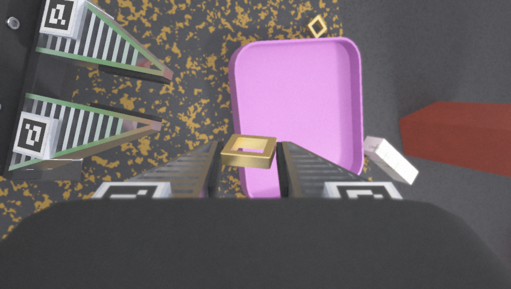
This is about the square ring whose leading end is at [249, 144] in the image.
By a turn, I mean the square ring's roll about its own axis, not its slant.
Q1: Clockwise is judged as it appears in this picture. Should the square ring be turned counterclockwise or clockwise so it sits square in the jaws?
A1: counterclockwise
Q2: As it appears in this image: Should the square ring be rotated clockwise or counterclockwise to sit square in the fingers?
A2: counterclockwise
